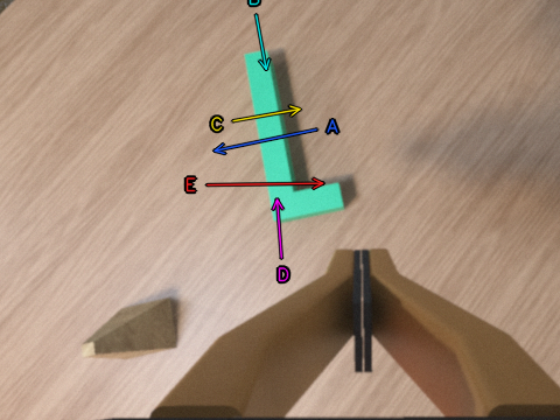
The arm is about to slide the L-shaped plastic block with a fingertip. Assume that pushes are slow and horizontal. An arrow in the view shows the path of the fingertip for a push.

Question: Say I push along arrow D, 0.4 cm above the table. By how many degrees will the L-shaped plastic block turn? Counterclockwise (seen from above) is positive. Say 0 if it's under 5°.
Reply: 0
